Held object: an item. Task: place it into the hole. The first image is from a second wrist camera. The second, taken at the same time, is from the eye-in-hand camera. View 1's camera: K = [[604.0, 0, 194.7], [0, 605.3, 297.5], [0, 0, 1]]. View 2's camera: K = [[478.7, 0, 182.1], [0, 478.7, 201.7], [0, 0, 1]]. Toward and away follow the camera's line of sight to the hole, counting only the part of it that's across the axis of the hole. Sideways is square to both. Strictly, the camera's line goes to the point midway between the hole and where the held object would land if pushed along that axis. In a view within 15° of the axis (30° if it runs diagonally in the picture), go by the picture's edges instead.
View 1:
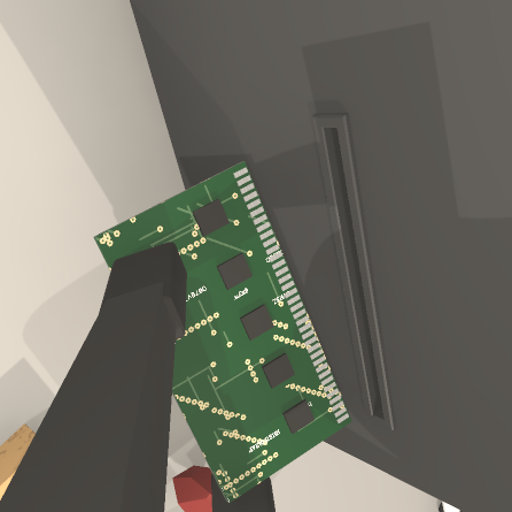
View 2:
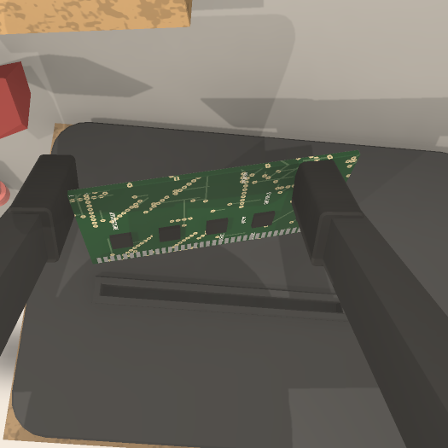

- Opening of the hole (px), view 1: (356, 291)
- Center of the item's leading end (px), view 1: (300, 299)
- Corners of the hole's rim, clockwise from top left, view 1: (322, 128), (335, 128), (383, 420), (372, 415)
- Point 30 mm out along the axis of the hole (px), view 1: (267, 362)
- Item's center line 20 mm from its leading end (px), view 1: (234, 338)
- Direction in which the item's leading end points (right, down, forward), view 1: [0.85, -0.47, 0.24]
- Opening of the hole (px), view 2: (222, 298)
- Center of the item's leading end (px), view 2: (209, 244)
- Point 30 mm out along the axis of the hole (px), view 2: (238, 285)
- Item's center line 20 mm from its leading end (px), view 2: (213, 212)
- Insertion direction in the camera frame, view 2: [-0.05, 0.30, 0.95]
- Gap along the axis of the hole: 1.9 mm
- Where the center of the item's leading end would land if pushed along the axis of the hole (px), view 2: (209, 245)
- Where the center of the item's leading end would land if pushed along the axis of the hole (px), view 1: (305, 295)
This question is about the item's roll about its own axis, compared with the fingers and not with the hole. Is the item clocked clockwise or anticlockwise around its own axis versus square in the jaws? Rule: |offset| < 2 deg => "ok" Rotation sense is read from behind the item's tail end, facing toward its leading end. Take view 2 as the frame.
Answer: Anticlockwise
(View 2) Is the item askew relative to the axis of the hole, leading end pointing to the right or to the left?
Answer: Right
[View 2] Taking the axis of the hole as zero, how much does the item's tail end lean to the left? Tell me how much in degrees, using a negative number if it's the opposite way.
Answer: 3
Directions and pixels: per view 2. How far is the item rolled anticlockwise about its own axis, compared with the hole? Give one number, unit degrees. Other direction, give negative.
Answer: 13
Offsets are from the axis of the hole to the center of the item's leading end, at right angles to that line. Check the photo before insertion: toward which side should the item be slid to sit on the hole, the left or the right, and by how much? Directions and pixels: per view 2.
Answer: The right, 4.1 mm
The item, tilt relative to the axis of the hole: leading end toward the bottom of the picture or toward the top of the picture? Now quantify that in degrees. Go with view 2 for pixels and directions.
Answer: 15 deg down
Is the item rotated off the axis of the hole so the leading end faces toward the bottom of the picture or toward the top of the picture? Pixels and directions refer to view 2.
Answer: Down
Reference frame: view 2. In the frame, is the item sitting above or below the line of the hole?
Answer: Above
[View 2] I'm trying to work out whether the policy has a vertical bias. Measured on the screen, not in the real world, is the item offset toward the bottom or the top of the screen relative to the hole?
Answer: Top
